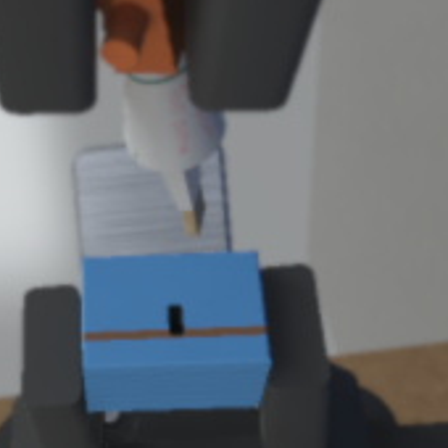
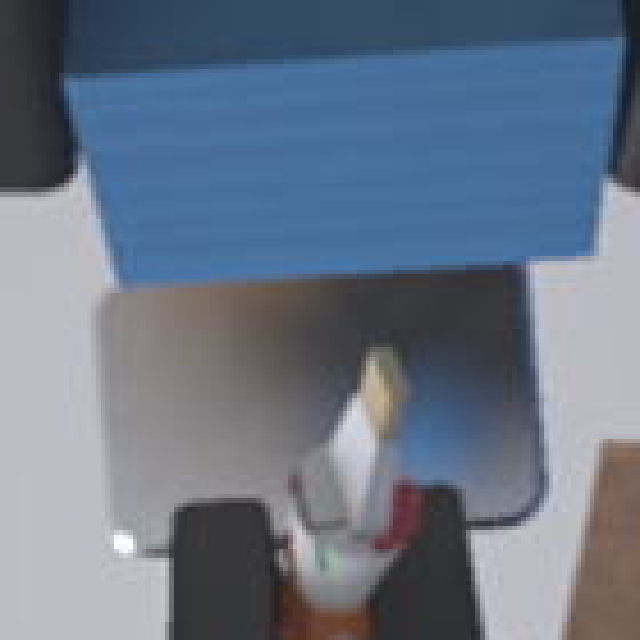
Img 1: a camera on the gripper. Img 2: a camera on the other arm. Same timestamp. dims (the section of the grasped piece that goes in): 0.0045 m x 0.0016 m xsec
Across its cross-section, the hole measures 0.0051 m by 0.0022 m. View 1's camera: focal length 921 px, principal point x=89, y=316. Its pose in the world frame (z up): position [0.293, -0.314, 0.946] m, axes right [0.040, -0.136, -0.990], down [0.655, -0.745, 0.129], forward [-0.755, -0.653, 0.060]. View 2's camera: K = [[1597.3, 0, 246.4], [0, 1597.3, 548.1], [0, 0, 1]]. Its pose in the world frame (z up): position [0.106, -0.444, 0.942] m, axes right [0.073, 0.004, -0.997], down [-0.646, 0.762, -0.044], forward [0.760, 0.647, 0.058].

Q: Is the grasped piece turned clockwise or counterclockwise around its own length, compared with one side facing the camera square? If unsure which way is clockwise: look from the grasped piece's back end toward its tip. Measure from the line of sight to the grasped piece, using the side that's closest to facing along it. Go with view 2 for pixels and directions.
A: Clockwise

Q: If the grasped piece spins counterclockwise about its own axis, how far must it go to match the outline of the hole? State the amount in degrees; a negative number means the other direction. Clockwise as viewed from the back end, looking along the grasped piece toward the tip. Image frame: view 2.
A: 15

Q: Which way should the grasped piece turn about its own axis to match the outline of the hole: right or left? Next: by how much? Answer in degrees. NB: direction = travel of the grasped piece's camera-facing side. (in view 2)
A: 15 degrees left

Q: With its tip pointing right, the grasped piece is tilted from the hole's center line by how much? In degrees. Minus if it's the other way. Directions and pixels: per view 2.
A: 11

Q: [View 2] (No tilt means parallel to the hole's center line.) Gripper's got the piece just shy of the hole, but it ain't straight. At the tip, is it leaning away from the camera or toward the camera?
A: Away

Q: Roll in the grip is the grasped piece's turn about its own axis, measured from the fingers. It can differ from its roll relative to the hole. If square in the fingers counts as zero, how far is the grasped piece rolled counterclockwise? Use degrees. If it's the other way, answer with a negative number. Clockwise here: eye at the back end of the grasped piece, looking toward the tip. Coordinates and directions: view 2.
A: -15

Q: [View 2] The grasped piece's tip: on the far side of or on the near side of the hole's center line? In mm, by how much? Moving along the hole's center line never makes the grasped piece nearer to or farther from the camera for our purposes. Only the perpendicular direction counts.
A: 1 mm to the near side
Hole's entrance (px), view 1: x=175, y=319
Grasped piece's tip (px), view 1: x=196, y=220
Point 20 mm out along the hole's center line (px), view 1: x=181, y=242
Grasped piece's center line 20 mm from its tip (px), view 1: x=170, y=108
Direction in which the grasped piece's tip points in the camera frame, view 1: [0.23, 0.49, 0.84]
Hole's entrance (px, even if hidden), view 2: x=351, y=125
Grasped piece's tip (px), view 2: x=389, y=370
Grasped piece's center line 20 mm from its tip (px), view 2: x=348, y=520
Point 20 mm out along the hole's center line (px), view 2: x=363, y=333
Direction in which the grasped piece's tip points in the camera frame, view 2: [0.09, -0.52, -0.85]
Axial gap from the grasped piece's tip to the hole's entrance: 23 mm
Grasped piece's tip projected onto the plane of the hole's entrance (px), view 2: x=381, y=135
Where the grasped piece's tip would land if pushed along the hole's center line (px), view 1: x=187, y=313
